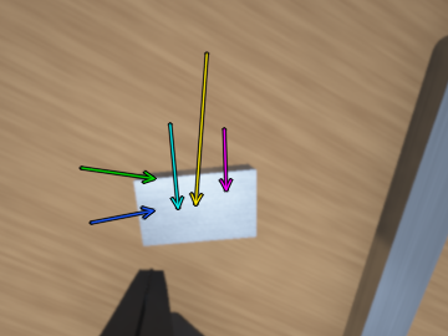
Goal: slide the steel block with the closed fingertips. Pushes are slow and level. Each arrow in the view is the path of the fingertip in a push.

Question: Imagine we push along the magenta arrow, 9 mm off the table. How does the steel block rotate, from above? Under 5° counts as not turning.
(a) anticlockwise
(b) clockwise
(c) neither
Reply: b
